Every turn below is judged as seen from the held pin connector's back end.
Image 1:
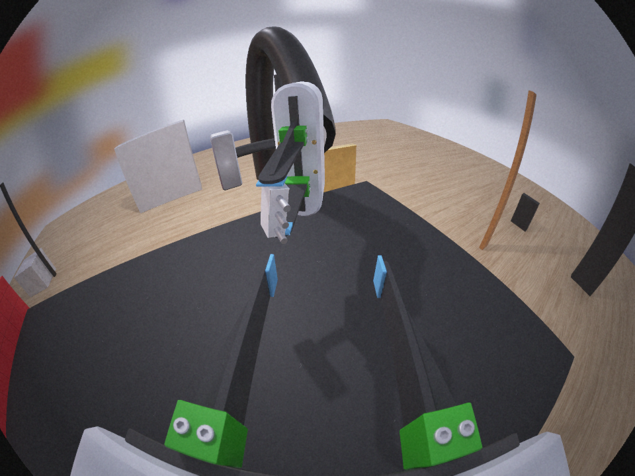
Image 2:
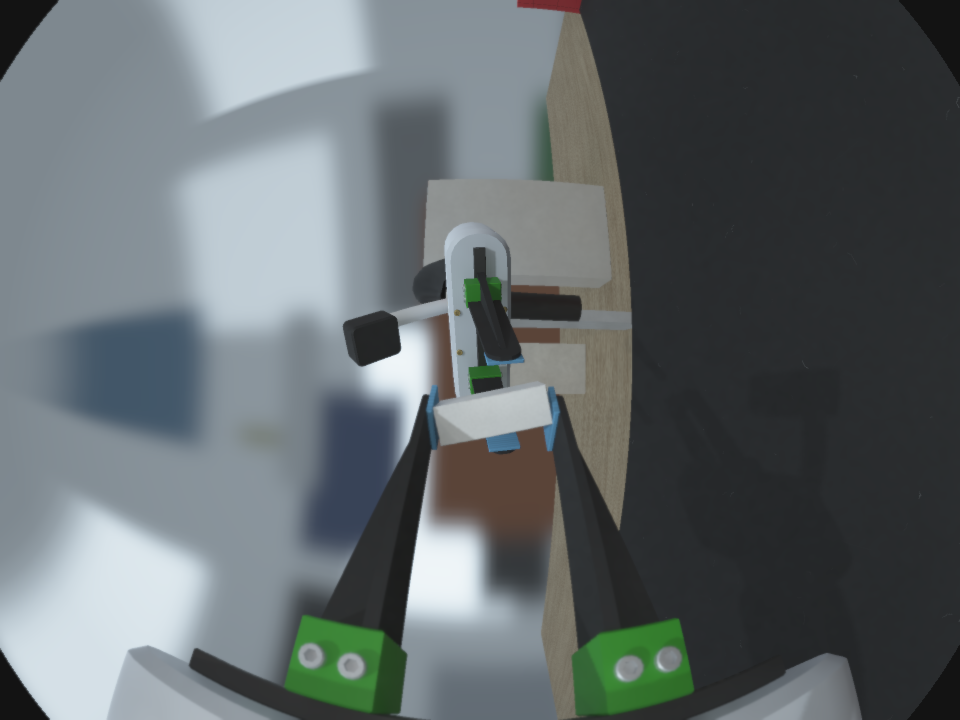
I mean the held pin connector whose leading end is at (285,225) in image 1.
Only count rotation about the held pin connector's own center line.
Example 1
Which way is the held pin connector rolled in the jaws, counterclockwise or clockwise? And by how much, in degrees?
counterclockwise, 12 deg
